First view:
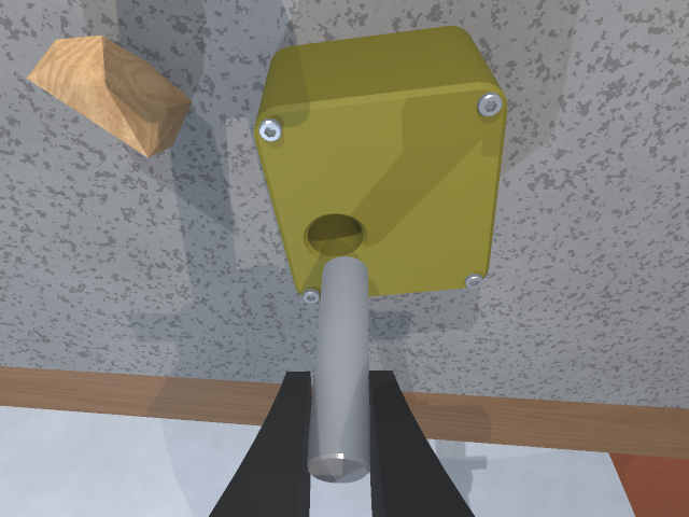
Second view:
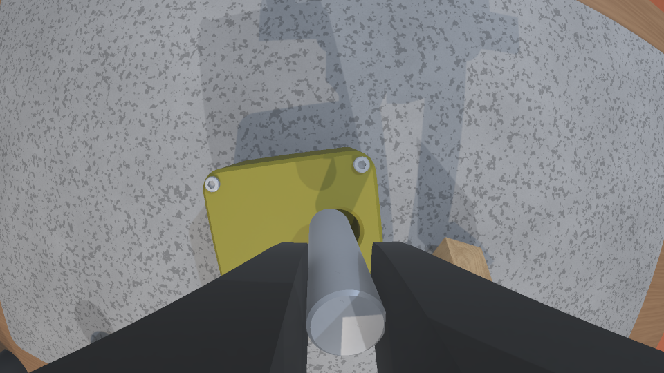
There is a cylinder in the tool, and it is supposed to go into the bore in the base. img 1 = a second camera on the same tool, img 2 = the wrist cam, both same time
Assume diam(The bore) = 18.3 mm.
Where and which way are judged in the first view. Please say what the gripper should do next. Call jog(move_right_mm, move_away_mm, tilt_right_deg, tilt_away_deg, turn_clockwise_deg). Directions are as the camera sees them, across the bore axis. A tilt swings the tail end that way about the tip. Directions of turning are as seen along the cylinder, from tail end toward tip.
jog(-3.1, -4.9, 2, 0, 0)
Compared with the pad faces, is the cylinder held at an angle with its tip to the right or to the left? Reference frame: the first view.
Right
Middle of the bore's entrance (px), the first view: (335, 238)
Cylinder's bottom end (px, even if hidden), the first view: (345, 271)
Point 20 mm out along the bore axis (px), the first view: (335, 283)
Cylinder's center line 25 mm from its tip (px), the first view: (343, 334)
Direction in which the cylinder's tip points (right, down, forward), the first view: [0.03, -0.68, 0.73]
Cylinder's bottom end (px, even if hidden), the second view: (329, 227)
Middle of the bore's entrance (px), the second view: (337, 232)
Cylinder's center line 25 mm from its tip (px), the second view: (333, 252)
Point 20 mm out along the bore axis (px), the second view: (339, 249)
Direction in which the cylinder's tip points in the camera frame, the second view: [-0.04, -0.16, 0.99]
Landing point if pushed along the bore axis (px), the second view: (329, 220)
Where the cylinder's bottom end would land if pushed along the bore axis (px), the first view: (345, 249)
